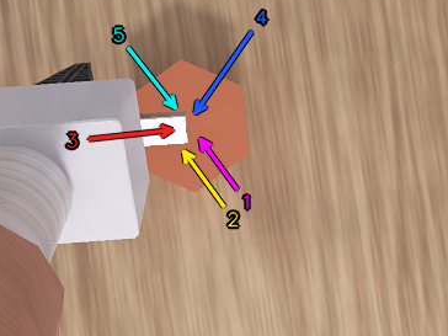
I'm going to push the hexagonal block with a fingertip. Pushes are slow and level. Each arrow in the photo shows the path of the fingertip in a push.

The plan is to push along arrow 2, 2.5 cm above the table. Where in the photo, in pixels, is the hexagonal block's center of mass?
(190, 126)

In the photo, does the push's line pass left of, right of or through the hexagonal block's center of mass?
Left of it

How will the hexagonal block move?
It slides, and turns clockwise by about 20° (seen from above).
